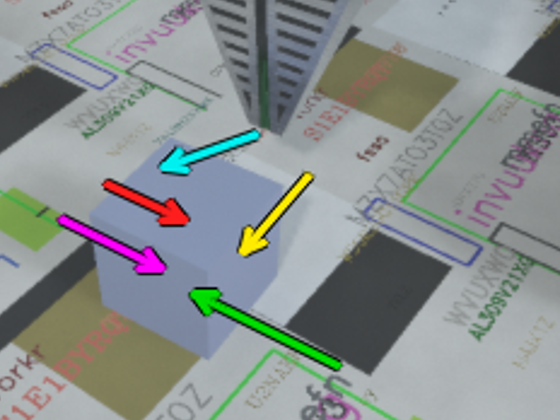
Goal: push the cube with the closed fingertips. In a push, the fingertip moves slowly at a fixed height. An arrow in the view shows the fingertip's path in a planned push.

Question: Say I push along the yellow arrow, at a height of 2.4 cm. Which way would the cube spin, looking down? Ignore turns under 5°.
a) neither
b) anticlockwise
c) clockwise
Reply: c
